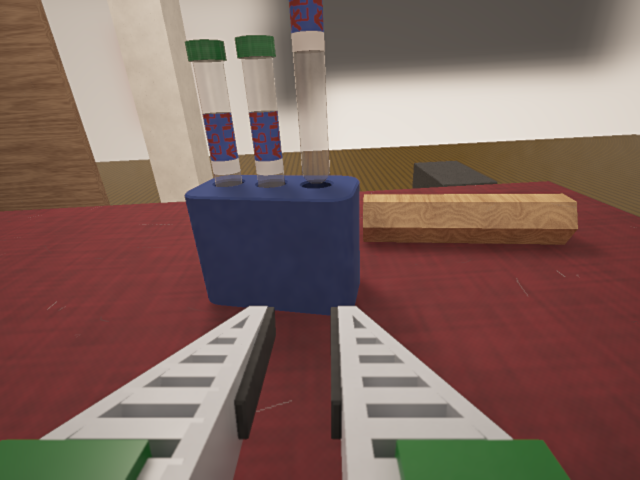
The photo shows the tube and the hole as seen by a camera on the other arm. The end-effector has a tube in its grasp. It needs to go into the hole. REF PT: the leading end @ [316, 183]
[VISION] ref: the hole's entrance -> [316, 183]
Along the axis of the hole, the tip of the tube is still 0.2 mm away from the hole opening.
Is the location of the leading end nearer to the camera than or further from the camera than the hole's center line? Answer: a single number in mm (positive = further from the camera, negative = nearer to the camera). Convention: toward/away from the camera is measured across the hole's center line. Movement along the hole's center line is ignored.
0.0
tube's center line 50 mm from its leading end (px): [308, 55]
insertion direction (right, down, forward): [0.04, 0.91, 0.42]
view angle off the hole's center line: 75°
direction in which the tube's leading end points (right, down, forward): [0.04, 0.91, 0.42]
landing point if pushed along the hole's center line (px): [316, 183]
